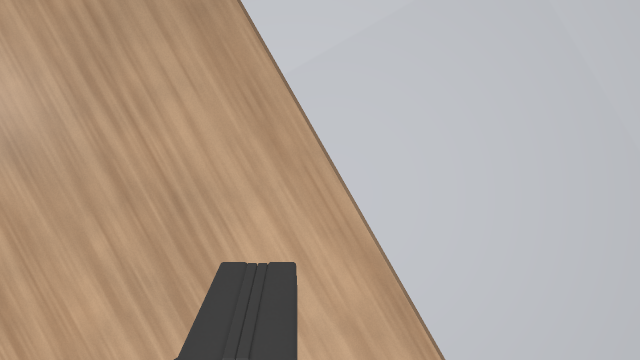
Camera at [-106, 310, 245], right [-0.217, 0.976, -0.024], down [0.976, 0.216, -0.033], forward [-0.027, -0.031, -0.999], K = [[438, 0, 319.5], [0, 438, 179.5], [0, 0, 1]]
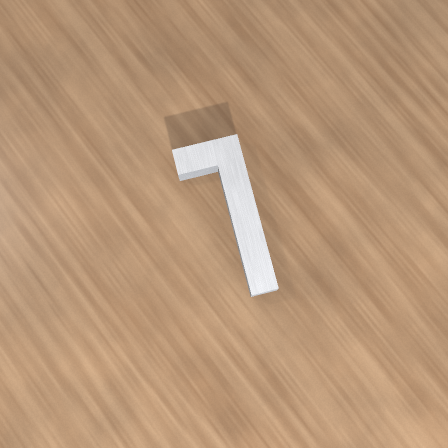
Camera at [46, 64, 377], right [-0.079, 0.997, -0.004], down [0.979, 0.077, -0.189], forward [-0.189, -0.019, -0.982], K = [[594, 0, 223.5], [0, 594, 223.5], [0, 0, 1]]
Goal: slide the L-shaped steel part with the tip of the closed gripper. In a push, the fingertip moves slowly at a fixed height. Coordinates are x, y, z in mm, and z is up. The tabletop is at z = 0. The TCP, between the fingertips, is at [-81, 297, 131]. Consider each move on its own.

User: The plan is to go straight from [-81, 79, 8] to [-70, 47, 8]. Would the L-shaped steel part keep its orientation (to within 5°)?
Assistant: No

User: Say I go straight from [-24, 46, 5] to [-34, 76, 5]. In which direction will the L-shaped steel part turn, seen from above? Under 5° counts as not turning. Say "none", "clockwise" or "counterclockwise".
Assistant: counterclockwise

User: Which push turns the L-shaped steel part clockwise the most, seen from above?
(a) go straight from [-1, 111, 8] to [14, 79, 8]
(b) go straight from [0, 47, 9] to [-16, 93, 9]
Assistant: (a)

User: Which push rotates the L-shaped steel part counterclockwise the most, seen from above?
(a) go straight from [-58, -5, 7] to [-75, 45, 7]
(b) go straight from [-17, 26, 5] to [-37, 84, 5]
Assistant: (b)
